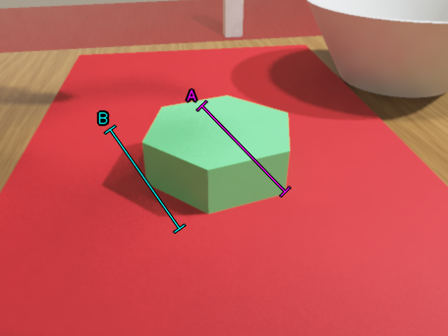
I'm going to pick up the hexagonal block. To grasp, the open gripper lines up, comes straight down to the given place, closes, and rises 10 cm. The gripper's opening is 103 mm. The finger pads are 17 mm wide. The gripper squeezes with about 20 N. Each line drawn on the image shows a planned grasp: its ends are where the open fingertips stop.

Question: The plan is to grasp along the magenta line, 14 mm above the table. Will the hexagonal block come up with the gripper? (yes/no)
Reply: yes
